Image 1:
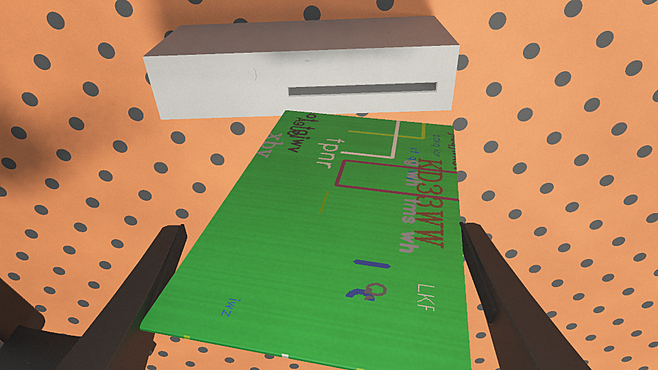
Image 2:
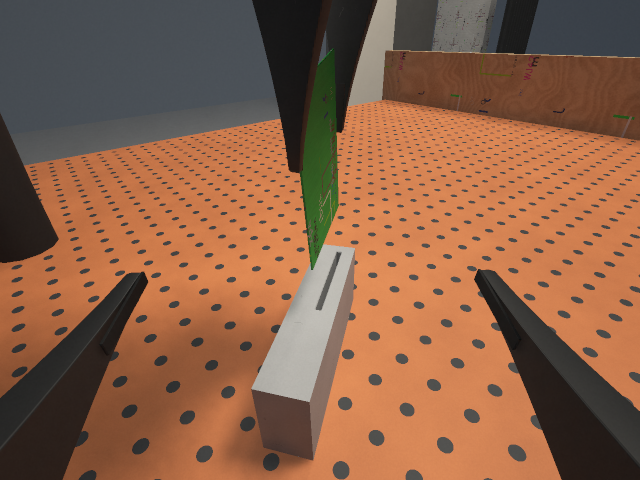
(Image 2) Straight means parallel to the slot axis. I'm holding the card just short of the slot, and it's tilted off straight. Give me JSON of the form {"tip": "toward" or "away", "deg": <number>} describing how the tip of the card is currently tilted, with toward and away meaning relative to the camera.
{"tip": "away", "deg": 11.2}
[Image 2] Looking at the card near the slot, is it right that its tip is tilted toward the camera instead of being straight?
No
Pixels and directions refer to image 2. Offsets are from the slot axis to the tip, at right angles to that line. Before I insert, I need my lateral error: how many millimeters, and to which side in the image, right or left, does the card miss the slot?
1.7 mm, left
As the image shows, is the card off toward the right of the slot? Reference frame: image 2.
No
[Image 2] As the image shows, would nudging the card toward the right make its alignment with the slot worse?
No
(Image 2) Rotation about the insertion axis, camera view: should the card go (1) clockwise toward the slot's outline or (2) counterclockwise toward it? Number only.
2
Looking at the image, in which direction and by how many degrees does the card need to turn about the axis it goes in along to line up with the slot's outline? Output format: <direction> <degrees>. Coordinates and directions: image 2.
counterclockwise 2.5
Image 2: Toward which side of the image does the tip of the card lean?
Right
